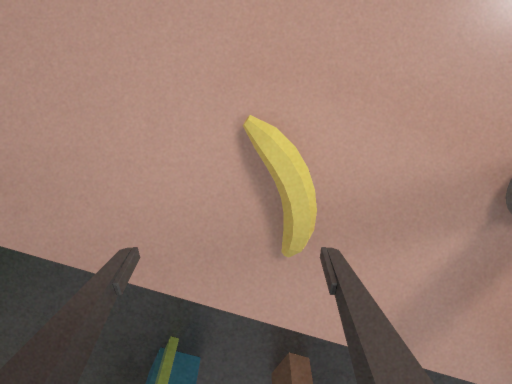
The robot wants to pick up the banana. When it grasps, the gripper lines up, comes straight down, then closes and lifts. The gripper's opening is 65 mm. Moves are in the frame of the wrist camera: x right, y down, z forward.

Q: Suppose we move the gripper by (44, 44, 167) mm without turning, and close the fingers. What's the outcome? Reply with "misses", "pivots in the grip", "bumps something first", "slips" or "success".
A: misses

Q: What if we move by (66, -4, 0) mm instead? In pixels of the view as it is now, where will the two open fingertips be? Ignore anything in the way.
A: (323, 240) and (504, 240)

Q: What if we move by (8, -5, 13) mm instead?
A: (171, 232) and (331, 232)

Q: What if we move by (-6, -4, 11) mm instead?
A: (135, 237) and (298, 237)

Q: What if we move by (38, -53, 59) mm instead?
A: (249, 136) and (365, 135)

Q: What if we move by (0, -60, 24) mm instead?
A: (161, 104) and (308, 103)

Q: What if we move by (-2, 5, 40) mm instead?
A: (168, 244) and (298, 244)
